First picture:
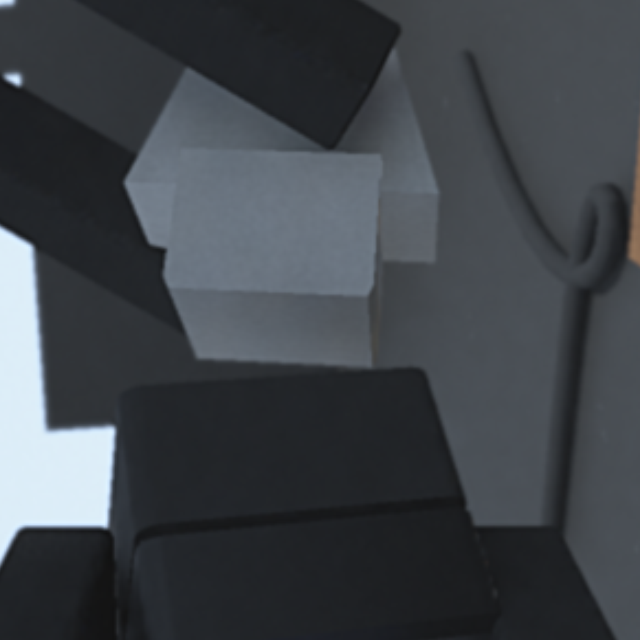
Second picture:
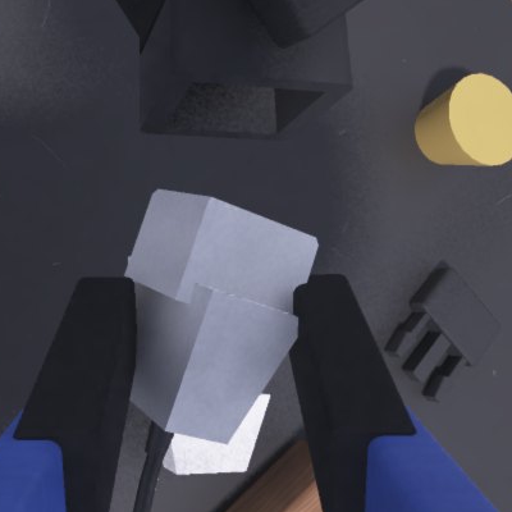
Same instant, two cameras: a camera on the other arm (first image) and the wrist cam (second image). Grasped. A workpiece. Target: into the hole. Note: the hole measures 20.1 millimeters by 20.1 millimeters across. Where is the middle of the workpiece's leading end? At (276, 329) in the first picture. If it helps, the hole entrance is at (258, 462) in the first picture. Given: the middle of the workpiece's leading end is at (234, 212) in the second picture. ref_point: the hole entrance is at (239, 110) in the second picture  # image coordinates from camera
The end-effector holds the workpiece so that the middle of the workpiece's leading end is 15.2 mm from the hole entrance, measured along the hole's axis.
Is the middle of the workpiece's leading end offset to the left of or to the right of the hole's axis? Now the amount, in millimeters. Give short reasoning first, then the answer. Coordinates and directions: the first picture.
Leading end at (276, 329), hole at (258, 462)
Gap along the axis ≈ 15.2 mm
Pushed straight in, it lands at (305, 458)
Its miss has a component of 46.9 px to the right
Scale that way ≈ 10.86 px/mm
Offset = 46.9 / 10.86 = 4.3 mm
So: 4.3 mm right
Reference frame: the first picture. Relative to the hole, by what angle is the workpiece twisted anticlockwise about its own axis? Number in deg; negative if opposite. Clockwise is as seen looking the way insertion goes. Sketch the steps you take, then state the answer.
Across its leading end, its midline runs from (183, 325) to (370, 333)
Matched to the hole, that would run from (182, 316) to (367, 342)
So it's rolled about 14° clockwise
So: -14
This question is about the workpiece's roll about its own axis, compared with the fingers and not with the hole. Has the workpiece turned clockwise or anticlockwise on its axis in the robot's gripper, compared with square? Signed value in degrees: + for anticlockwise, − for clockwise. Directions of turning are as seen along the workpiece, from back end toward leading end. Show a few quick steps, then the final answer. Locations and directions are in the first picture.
Across its leading end, its midline runs from (183, 325) to (370, 333)
Square in the fingers, that would run from (188, 308) to (359, 349)
So it's rolled about 29° clockwise
So: -29
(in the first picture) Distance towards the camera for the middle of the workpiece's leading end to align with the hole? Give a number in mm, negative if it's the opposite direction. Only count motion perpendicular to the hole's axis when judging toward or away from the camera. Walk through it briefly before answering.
The first picture: leading end at (276, 329), hole at (258, 462)
The second picture: leading end at (234, 212), hole at (239, 110)
Let g be the gap along the axis, d the offset away from the first picture's camera, and s the offset to the right in the first picture
s ≈ 4.3 mm
In the first picture it looks 12.6 mm out along the axis: 0.86 g - 0.51 d + 0.01 s = 12.6
In the second picture it looks -1.5 mm across the axis (right is positive): 0.83 d - 0.55 s = -1.5
Solving: g = 15.2 mm, d = 1.0 mm
So: 1.0
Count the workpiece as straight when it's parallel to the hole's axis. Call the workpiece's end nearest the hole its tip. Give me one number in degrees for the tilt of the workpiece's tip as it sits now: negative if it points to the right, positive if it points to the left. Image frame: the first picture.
+17°
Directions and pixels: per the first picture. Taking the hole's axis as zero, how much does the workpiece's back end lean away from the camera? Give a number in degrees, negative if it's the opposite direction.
-14
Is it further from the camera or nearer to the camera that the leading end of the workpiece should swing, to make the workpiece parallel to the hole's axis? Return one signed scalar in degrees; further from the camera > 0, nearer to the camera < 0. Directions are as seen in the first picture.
-14
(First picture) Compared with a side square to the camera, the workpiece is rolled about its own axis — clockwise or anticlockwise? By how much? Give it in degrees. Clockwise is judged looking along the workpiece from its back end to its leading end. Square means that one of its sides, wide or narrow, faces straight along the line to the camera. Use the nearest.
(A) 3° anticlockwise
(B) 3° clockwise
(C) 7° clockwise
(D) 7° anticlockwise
C
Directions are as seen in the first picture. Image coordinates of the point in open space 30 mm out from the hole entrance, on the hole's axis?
(210, 223)
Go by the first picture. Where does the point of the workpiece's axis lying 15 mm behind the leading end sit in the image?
(288, 197)
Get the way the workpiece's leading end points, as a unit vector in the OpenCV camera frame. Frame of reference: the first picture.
[-0.08, 0.91, -0.41]
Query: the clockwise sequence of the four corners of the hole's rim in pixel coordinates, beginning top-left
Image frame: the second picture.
(193, 82), (325, 92), (276, 134), (162, 127)
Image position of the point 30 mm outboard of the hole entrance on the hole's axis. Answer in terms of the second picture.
(248, 306)
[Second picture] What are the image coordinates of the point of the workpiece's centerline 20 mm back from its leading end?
(193, 337)
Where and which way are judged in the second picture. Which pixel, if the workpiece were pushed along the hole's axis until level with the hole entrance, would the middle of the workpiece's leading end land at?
(230, 120)
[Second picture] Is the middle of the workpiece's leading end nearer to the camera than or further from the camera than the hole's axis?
Further
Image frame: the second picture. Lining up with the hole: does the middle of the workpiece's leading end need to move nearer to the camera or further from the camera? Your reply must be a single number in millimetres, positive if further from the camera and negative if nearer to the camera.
-4.2
